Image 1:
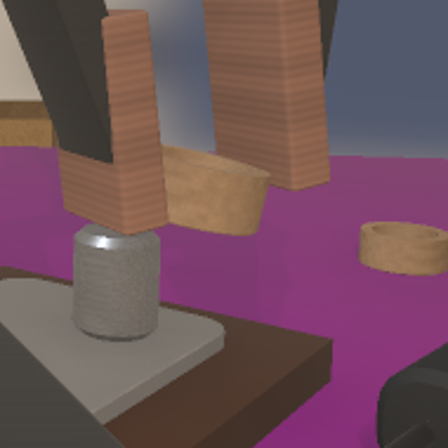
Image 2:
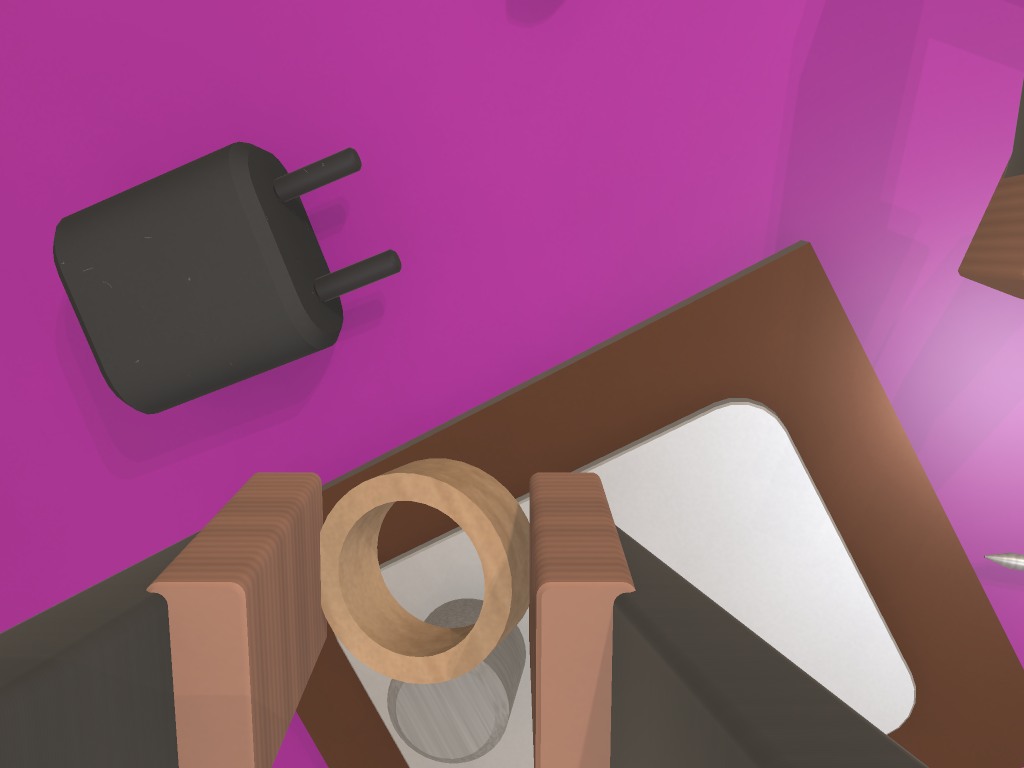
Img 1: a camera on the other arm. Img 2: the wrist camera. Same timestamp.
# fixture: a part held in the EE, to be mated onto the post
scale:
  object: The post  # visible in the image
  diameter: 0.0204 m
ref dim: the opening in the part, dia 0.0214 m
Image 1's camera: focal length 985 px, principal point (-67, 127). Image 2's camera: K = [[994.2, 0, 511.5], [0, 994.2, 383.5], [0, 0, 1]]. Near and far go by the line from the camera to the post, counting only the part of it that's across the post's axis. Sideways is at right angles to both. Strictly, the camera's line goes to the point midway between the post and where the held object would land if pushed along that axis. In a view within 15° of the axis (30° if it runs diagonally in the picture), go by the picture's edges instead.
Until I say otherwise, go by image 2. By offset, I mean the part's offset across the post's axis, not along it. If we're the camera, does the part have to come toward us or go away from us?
away from us
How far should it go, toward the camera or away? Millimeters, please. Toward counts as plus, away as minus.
-28 mm
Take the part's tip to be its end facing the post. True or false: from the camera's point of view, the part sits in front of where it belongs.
True
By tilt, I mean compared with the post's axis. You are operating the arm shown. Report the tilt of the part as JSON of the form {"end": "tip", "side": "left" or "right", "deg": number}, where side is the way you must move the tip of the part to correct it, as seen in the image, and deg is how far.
{"end": "tip", "side": "left", "deg": 10.9}
